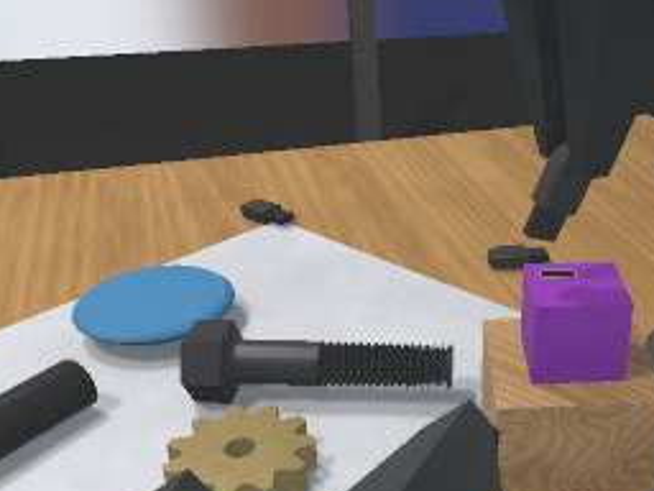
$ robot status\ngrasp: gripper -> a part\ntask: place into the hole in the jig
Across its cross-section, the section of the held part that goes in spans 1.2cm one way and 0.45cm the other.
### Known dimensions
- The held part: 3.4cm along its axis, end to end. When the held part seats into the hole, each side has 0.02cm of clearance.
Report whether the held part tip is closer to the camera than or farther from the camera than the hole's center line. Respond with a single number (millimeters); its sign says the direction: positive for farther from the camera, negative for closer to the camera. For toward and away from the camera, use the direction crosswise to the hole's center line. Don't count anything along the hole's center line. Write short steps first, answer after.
Bottom at (538, 237), hole at (557, 274)
Gap along the axis ≈ 17.7 mm
Pushed straight in, it lands at (536, 282)
Its miss has a component of 9.4 px closer to the camera
Scale that way ≈ 1.28 px/mm
Offset = 9.4 / 1.28 = 7.3 mm
=> -7.3

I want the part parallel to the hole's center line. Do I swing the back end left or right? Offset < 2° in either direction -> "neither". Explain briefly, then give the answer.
Bottom at (538, 237)
20 mm back along its center line: (562, 186)
If it were straight, that would be at (541, 182)
The difference has a component of 21.4 px right
At about 2.97 px/mm, that's 21.4 / 2.97 = 7.2 mm
Its back end leans asin(7.2 / 20) = 21° that way, so its bottom points left
=> Left
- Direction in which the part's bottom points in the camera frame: [-0.39, 0.82, 0.42]
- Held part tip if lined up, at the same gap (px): (560, 229)
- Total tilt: 21°
